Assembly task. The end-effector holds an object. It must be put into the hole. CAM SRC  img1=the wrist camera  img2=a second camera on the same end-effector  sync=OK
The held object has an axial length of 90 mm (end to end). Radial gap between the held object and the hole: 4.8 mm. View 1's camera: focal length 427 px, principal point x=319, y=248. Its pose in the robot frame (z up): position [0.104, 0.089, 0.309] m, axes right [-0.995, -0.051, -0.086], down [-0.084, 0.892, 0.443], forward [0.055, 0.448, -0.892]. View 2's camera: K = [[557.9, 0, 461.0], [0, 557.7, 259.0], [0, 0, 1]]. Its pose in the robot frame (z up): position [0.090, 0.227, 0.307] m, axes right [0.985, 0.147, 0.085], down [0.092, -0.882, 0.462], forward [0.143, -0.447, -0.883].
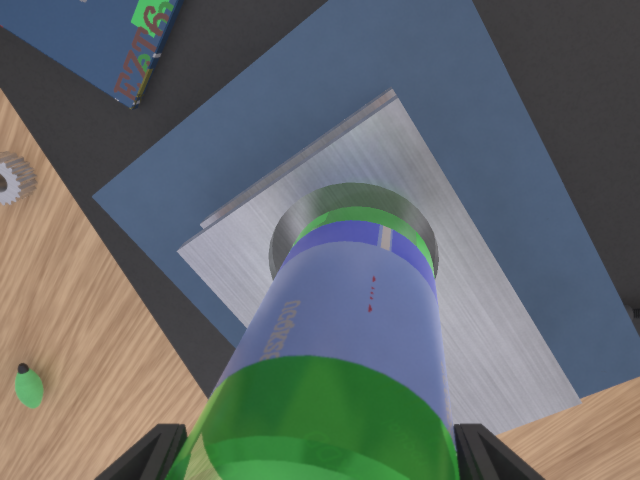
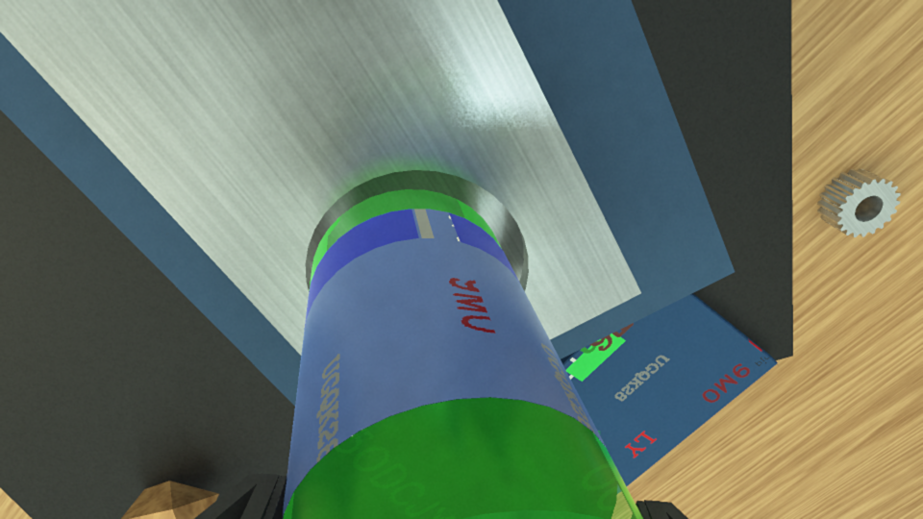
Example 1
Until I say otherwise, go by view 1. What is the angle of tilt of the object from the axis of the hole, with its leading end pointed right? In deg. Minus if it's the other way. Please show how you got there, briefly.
Leading end at x=359, y=271
50 mm back along its center line: x=339, y=375
If it were straight, that would be at x=359, y=378
The difference has a component of 19.9 px left
At about 4.38 px/mm, that's 19.9 / 4.38 = 4.5 mm
Its back end leans asin(4.5 / 50) = 5° that way, so its leading end points right
=> 5
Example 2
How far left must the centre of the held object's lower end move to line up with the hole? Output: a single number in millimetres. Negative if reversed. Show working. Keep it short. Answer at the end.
Leading end at x=359, y=271, hole at x=352, y=264
Gap along the axis ≈ 2.1 mm
Pushed straight in, it lands at x=359, y=268
Its miss has a component of 7.8 px right
Scale that way ≈ 2.98 px/mm
Offset = 7.8 / 2.98 = 2.6 mm
=> 2.6
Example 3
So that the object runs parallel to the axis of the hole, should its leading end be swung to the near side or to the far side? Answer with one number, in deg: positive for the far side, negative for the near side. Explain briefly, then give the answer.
If it were straight, the object would be seen about 29° from end-on
It's seen about 29° from end-on
Its back end leans 29 - 29 = 0°
=> 0
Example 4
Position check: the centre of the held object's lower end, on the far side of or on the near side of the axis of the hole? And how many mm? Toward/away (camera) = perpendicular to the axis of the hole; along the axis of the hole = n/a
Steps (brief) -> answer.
View 1: leading end at x=359, y=271, hole at x=352, y=264
View 2: leading end at x=409, y=275, hole at x=419, y=276
Let g be the gap along the axis, d the offset away from view 1's camera, and s the offset to the right in view 1
s ≈ 2.6 mm
In view 1 it looks 2.3 mm out along the axis: 0.48 g + 0.88 d - 0.02 s = 2.3
In view 2 it looks -0.5 mm out along the axis: 0.49 g - 0.87 d - 0.07 s = -0.5
Solving: g = 2.1 mm, d = 1.5 mm
=> Far side, 1.5 mm
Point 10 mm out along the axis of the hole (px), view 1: x=351, y=279
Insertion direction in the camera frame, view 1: [0.09, -0.44, 0.89]
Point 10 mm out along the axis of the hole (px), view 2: x=419, y=296
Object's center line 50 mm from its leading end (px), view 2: x=436, y=416
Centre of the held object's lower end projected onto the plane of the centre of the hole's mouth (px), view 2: x=409, y=270
